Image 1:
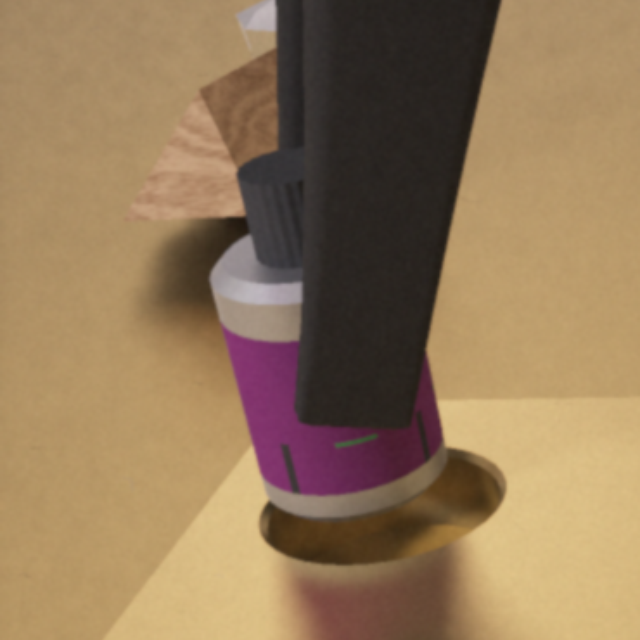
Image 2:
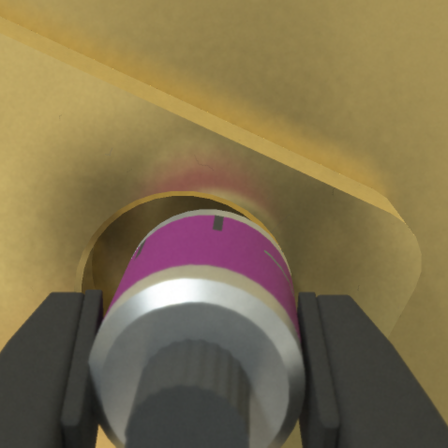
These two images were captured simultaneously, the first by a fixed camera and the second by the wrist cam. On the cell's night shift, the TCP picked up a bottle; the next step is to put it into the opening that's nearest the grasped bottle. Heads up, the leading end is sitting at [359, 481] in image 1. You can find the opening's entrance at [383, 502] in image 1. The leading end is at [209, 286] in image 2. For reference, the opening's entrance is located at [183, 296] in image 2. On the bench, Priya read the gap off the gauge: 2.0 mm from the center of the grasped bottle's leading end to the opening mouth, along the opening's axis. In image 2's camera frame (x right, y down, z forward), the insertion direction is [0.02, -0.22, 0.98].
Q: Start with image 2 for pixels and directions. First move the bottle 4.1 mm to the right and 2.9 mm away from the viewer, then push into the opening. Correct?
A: No. That move goes the wrong way. Swing the bottle's tail end 2° to the right, pivoting on its leading end. Move the bottle 4.1 mm to the left and 2.9 mm away from the viewer. Then guide it straight in.
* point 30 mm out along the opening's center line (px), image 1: [345, 311]
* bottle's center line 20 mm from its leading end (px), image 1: [330, 359]
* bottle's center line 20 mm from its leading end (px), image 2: [202, 334]
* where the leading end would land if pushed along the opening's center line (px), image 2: [209, 281]
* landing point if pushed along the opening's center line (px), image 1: [361, 493]
